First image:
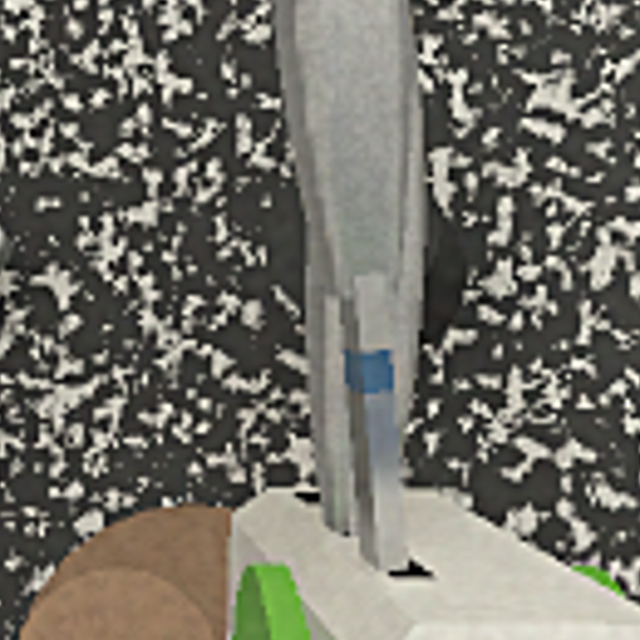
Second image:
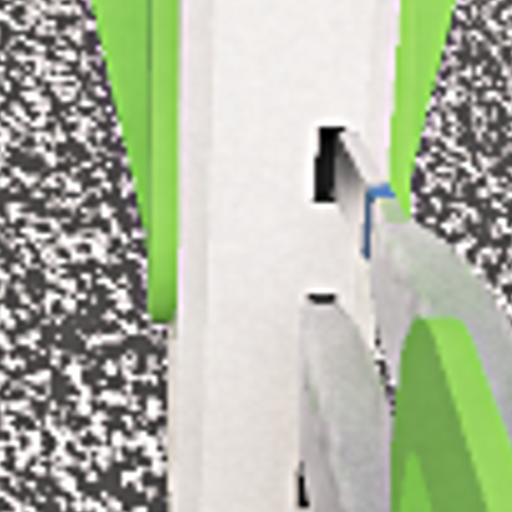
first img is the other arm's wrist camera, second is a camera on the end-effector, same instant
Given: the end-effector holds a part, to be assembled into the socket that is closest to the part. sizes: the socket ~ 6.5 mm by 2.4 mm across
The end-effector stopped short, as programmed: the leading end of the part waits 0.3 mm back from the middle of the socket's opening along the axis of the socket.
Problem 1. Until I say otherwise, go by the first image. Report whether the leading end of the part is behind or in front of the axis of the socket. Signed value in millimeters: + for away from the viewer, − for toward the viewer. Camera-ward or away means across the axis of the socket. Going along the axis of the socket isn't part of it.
-0.5
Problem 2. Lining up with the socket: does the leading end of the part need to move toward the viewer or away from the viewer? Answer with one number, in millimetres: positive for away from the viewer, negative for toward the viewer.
+0.5
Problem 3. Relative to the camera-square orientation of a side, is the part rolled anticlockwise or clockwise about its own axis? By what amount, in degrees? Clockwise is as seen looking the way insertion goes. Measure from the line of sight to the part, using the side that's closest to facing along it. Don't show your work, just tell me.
10.0° anticlockwise
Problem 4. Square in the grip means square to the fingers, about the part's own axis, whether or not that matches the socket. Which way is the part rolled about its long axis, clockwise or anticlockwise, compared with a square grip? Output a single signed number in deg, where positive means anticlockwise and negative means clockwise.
-0.1
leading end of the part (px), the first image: (384, 563)
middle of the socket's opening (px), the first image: (403, 568)
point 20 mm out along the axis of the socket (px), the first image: (417, 200)
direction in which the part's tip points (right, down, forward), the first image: [0.11, 0.99, 0.13]
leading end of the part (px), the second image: (344, 163)
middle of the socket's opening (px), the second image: (329, 165)
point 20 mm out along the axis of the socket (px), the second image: (362, 281)
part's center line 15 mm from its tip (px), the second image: (392, 251)
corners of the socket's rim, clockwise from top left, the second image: (317, 127), (347, 127), (342, 202), (312, 202)
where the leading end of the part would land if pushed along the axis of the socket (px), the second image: (344, 161)
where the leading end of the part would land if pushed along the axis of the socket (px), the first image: (384, 568)
